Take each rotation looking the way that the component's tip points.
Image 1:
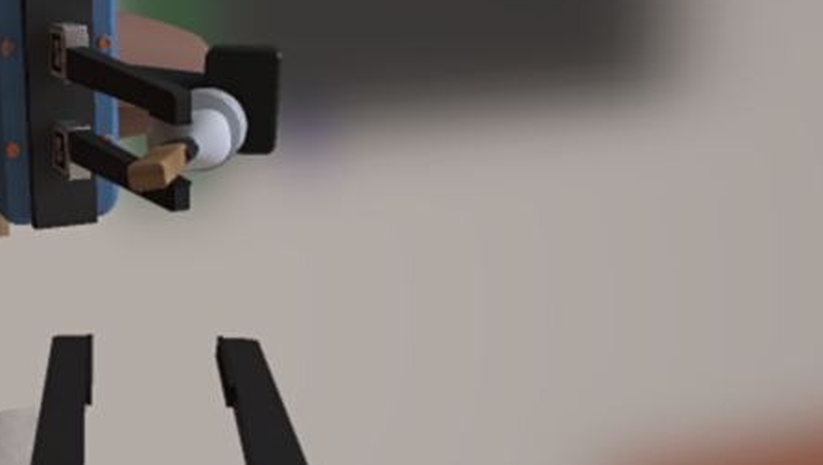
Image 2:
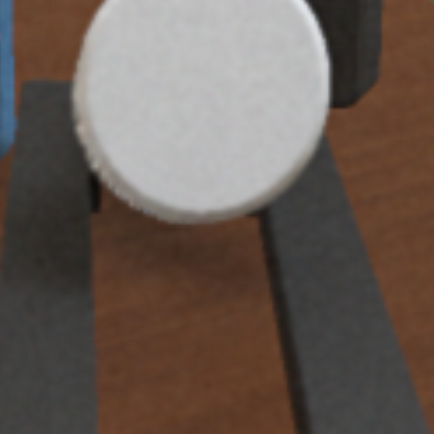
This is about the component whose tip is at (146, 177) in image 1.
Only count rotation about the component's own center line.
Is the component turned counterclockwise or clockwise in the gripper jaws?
clockwise
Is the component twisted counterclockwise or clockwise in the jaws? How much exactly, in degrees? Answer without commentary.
clockwise, 10°
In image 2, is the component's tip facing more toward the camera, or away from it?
away
